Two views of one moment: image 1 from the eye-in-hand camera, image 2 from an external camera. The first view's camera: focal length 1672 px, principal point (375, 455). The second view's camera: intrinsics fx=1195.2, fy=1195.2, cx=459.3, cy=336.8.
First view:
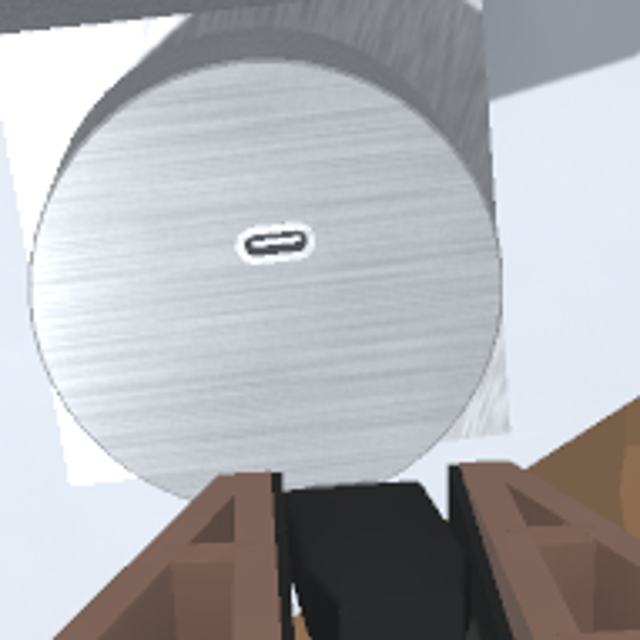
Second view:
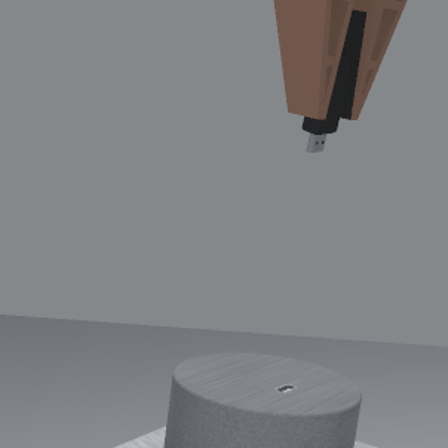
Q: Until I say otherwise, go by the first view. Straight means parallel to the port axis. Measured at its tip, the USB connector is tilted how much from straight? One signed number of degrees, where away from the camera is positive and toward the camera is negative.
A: +7.2°
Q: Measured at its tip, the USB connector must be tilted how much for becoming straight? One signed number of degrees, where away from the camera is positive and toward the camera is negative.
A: -7.2°
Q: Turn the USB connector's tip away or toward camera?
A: toward
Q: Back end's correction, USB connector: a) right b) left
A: b
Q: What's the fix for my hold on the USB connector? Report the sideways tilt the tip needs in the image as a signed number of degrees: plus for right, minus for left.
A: 5.0°
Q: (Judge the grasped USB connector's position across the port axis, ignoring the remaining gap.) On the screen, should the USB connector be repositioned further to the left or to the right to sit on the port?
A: It should be repositioned further to the left.
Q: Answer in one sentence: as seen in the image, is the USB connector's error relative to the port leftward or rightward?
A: Its error is rightward.
